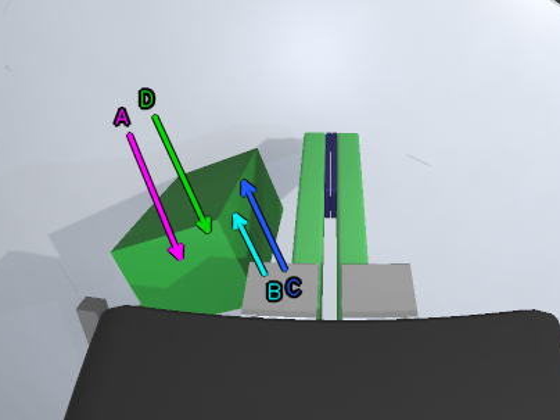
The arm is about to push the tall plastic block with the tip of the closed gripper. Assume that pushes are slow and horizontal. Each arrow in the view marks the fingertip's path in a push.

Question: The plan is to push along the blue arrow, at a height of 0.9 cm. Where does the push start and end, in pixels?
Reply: From (284, 269) to (243, 182)

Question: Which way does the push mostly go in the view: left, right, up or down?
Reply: up

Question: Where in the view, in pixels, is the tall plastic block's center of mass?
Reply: (210, 228)

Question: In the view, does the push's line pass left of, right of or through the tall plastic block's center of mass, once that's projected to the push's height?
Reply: Right of it

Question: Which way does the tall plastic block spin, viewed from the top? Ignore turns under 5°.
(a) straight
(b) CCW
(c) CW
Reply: b
